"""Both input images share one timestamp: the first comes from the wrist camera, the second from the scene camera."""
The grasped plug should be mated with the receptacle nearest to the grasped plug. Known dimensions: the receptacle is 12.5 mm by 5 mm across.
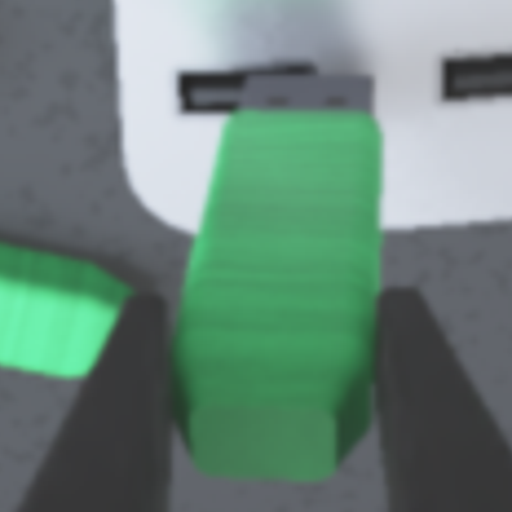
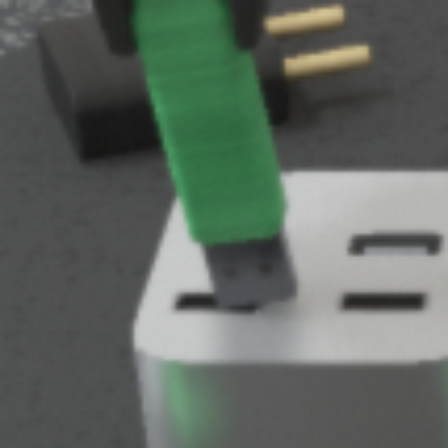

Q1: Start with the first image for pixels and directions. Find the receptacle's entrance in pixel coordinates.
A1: x=243, y=91

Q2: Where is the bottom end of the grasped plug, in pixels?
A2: x=311, y=93

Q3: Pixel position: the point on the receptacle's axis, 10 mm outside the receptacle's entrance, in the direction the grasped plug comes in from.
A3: x=247, y=142

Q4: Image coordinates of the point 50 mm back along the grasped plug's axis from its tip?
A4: x=266, y=423

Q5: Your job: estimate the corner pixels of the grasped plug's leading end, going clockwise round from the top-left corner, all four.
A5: x=246, y=72, x=375, y=73, x=375, y=114, x=247, y=112

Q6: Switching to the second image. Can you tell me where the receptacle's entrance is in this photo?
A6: x=217, y=302

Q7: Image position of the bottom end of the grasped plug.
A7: x=258, y=297

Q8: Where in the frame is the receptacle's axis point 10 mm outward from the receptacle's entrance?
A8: x=210, y=242

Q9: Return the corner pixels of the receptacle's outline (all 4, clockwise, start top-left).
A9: x=179, y=294, x=261, y=293, x=256, y=310, x=174, y=311

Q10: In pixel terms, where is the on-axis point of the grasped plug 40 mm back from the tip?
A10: x=194, y=48

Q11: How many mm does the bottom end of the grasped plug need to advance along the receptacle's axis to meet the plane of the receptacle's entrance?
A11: 0.9 mm

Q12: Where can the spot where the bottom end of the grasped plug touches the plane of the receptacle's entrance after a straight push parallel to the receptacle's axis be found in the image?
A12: x=259, y=302

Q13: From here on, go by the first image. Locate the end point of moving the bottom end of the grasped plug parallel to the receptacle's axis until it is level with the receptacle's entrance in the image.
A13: x=310, y=89

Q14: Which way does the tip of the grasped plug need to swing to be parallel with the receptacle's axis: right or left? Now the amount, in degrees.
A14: Left, 8°

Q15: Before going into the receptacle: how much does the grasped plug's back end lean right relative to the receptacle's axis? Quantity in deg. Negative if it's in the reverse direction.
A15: -8

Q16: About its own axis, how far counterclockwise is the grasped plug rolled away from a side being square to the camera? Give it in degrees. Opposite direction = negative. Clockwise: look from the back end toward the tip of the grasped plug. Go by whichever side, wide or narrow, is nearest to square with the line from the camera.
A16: +7

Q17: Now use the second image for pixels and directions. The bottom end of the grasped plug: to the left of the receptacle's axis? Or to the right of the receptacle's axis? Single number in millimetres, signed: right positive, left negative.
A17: +6.1

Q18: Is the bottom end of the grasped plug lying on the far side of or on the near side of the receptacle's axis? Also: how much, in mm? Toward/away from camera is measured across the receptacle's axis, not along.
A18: Near side, 1.4 mm
